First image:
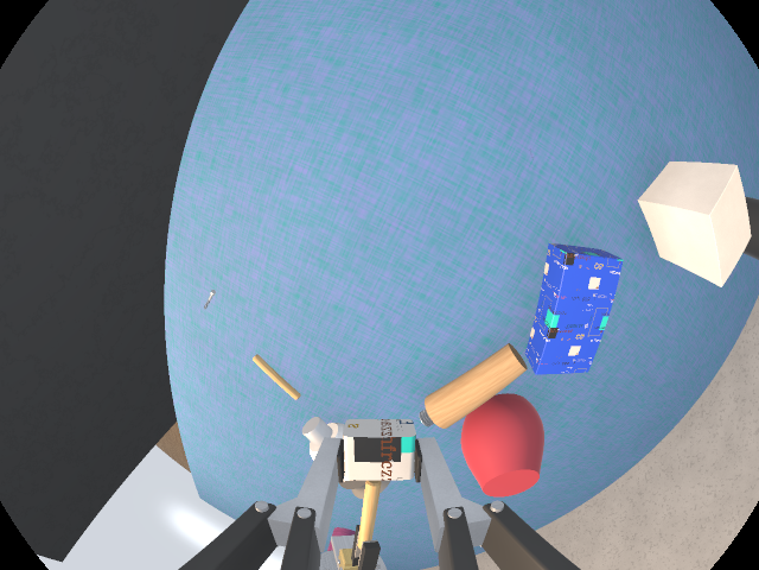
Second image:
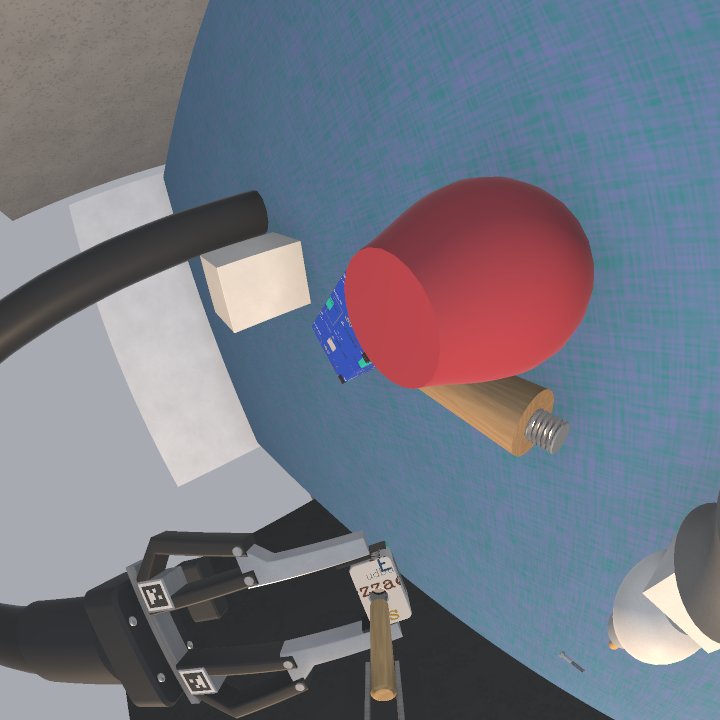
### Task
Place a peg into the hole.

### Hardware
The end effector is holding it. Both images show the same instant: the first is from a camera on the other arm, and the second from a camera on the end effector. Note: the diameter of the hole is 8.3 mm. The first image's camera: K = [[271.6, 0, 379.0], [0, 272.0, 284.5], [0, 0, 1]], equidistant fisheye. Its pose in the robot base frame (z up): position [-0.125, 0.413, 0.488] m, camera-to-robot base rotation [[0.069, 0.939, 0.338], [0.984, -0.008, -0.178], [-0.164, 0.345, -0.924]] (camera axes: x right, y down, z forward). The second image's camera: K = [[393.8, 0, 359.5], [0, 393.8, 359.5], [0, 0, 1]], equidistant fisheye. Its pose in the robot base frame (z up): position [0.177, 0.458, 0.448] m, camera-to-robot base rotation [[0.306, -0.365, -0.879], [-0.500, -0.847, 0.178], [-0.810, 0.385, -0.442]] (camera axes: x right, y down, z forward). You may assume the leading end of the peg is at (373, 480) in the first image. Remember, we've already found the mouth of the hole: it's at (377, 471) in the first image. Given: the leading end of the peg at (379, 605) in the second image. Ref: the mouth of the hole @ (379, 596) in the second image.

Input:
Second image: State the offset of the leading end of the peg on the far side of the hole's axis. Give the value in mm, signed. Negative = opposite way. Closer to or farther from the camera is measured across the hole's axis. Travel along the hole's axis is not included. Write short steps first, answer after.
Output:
The second image: tip at (379, 605), hole at (379, 596)
The first image: tip at (373, 480), hole at (377, 471)
Let g be the gap along the axis, d the offset away from the second image's camera, and s the offset to the right in the second image
s ≈ -0.1 mm
In the second image it looks 3.9 mm out along the axis: 0.4 g + 0.92 d = 3.9
In the first image it looks 5.0 mm out along the axis: 0.8 g + 0.17 d - 0.57 s = 5.0
Solving: g = 5.8 mm, d = 1.7 mm
So: 1.7

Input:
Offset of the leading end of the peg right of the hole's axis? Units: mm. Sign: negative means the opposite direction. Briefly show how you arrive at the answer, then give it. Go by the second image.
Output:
Tip at (379, 605), hole at (379, 596)
Gap along the axis ≈ 5.8 mm
Pushed straight in, it lands at (379, 600)
Its miss has a component of 0.1 px left
Scale that way ≈ 2.22 px/mm
Offset = 0.1 / 2.22 = 0.0 mm
So: 0.0

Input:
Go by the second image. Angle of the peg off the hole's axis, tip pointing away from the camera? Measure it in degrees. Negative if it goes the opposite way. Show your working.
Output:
Tip at (379, 605)
50 mm back along its center line: (382, 676)
If it were straight, that would be at (381, 664)
The difference has a component of 13.0 px farther from the camera
At about 2.29 px/mm, that's 13.0 / 2.29 = 5.7 mm
Its tail end leans asin(5.7 / 50) = 7° that way, so its tip points closer to the camera
So: -7

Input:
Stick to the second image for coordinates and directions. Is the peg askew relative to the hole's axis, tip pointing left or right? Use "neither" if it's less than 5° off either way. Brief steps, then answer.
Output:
Tip at (379, 605)
50 mm back along its center line: (382, 676)
If it were straight, that would be at (381, 664)
The difference has a component of 1.0 px right
At about 3.09 px/mm, that's 1.0 / 3.09 = 0.3 mm
Its tail end leans asin(0.3 / 50) = 0° that way
So: neither
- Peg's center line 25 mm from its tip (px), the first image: (369, 512)
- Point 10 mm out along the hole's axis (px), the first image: (377, 485)
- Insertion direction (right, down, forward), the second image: [0.03, 0.19, 0.98]
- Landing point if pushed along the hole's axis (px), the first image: (373, 472)
